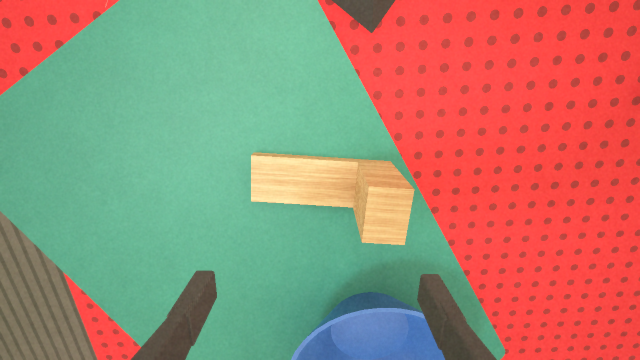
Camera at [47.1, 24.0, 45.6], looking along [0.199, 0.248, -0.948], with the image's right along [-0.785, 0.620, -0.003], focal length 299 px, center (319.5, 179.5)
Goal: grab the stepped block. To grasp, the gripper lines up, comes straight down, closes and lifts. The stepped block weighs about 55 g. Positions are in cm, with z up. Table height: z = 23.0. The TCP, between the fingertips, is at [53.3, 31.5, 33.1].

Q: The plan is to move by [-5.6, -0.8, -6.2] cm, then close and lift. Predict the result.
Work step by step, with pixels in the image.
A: Open fingertips: [300, 169] and [454, 172]
Their height above the table: 3.8 cm
Way in: clear.
The fingers overlap it by 2.5 cm from their tips.
Width at the pads: 2.6 cm
Once gripped, the pads press on it head-on.
Weight: about 55 g
Center of mass: [352, 191], 2.4 cm horizontally from the middle of where it's gripped
The pads can hold that.
Answer: It's held firmly, and lifts cleanly.

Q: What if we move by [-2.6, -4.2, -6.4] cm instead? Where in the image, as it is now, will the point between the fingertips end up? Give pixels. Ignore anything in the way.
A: [309, 158]

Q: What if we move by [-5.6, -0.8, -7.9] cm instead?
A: [373, 164]

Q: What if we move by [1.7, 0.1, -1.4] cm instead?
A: [294, 286]
